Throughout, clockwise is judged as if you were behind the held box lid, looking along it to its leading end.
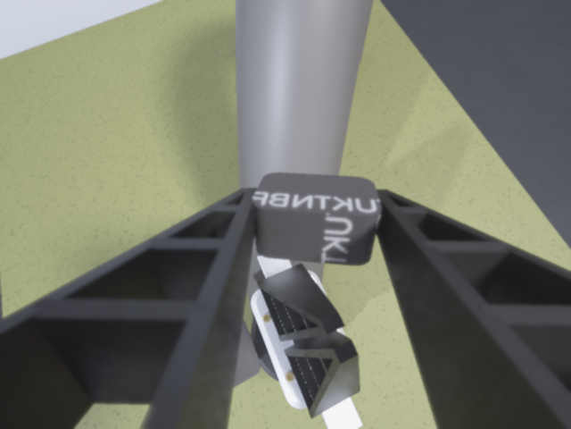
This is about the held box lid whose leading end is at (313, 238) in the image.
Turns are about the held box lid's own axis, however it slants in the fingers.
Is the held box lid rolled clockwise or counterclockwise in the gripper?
Clockwise

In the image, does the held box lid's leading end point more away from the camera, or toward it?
Away
